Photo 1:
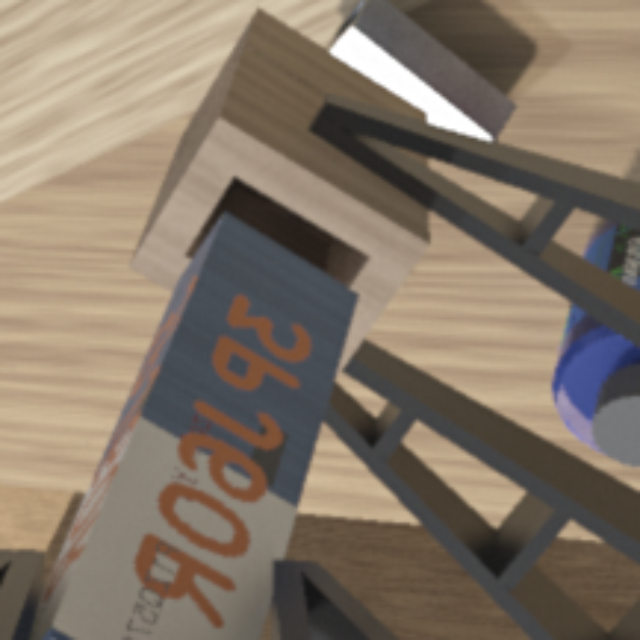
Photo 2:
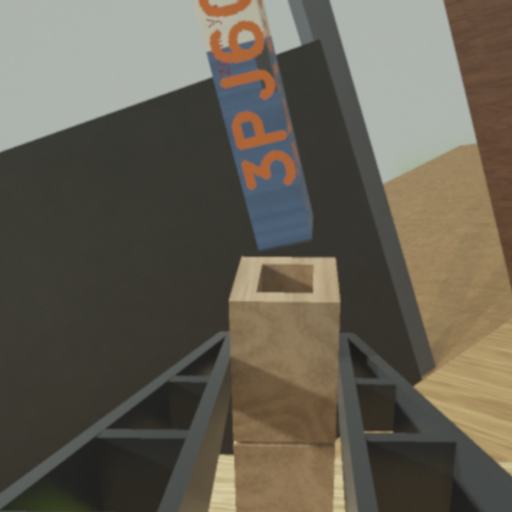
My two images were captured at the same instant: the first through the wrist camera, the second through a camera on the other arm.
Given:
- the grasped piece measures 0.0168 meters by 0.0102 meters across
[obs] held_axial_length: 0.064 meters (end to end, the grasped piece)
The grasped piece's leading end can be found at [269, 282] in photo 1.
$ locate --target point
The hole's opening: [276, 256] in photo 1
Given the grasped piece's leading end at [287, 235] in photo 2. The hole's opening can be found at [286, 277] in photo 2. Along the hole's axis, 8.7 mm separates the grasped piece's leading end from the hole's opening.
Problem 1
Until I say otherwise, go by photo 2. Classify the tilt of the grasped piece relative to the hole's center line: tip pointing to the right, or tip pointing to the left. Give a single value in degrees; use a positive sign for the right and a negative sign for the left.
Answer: 14
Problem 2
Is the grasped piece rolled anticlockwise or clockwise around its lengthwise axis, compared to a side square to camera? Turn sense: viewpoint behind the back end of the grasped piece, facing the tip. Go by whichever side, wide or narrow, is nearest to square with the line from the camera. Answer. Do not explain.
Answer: clockwise
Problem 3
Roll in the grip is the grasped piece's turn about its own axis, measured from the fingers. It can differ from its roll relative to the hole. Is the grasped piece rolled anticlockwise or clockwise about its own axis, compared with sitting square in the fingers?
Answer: clockwise
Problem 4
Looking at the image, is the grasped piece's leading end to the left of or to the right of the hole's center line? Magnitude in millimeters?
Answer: 0 mm
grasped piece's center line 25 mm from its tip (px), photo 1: [218, 424]
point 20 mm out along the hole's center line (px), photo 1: [262, 326]
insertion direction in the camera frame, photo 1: [0.12, -0.49, 0.86]
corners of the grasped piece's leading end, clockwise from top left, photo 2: [268, 229], [310, 220], [309, 241], [262, 251]
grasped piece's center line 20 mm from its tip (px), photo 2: [262, 133]
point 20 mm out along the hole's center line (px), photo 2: [286, 177]
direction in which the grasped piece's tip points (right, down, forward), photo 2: [0.23, 0.90, 0.38]
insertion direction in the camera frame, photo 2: [-0.01, 0.92, 0.39]
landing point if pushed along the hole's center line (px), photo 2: [287, 277]
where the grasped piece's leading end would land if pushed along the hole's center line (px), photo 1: [276, 253]
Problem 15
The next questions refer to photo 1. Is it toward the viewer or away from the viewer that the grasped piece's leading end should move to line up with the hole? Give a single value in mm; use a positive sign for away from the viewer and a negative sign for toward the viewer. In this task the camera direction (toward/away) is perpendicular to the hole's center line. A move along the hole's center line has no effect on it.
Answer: 0
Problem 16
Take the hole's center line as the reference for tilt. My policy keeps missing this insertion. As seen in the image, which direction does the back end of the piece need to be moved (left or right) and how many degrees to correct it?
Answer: Right, 5 degrees
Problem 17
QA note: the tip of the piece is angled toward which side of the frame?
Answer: Right
